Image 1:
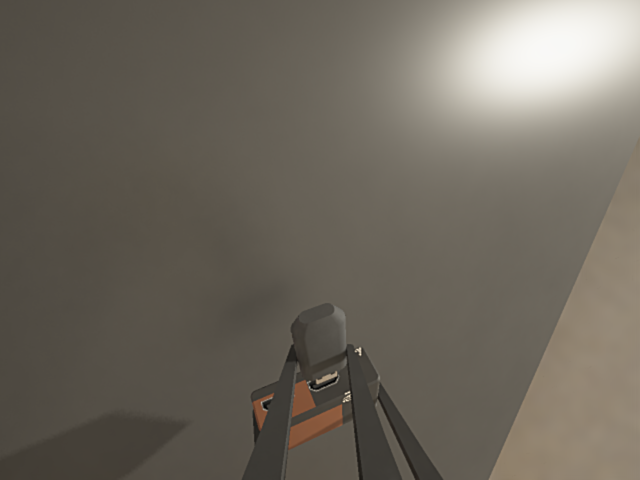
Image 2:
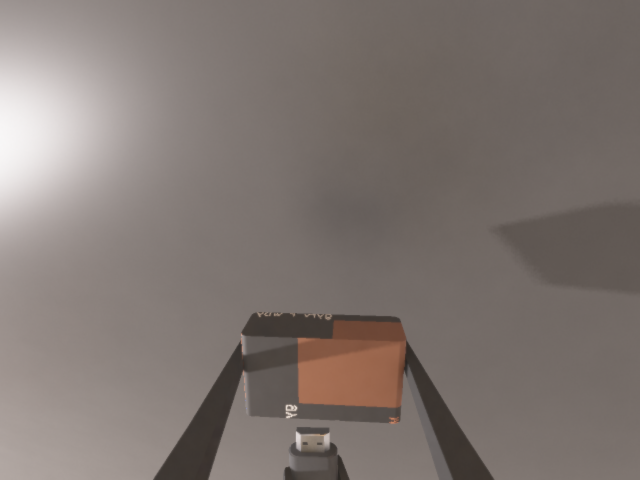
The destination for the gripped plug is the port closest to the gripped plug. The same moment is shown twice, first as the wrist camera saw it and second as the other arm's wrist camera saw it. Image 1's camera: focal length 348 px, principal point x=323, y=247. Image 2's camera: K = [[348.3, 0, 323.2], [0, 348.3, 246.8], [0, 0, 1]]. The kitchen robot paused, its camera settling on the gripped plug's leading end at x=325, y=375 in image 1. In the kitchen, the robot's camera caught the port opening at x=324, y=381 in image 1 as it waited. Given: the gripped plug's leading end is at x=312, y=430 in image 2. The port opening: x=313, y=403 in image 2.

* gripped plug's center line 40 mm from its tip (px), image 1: x=318, y=328
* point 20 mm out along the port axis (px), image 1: x=321, y=361
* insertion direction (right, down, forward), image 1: [0.05, 0.71, 0.70]
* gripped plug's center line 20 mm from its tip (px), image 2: x=313, y=469
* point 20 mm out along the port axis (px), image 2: x=313, y=442
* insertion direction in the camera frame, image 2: [0.00, -0.97, -0.26]
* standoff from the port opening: 11 mm
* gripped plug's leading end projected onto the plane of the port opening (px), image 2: x=312, y=407
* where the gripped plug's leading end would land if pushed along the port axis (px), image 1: x=326, y=386
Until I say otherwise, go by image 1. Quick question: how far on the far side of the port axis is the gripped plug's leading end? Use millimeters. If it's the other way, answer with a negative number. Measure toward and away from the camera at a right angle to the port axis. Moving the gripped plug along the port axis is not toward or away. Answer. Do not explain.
-3
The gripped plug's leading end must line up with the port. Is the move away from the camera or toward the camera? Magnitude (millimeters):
away, 3 mm
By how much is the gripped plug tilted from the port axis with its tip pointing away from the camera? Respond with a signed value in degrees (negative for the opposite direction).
1
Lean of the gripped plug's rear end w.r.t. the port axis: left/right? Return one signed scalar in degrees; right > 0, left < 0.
-1
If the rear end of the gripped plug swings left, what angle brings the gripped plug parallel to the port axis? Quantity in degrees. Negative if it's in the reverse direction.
-1
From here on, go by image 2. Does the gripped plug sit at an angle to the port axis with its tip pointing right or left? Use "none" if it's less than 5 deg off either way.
none
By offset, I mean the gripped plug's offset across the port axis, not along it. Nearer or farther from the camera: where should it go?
farther
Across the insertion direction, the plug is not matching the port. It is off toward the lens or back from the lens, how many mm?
Toward the lens, 3 mm.
